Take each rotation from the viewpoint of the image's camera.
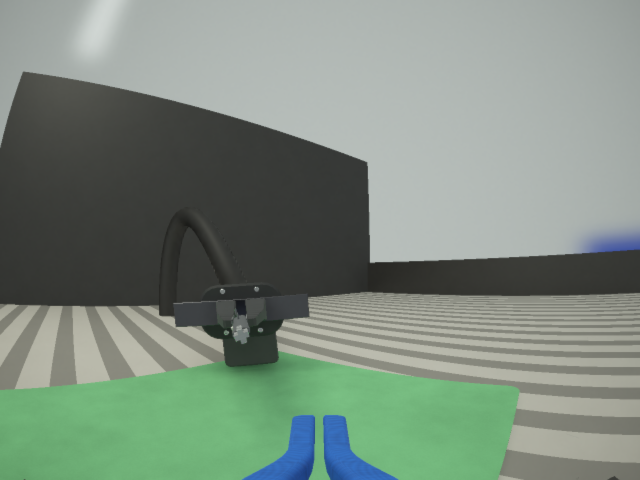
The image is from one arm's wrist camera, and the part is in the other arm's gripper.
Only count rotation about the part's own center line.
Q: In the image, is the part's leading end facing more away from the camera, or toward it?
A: Toward
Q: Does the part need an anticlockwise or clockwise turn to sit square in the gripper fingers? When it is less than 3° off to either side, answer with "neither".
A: Clockwise
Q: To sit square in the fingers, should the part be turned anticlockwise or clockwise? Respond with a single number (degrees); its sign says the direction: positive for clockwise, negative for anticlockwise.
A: +15.7
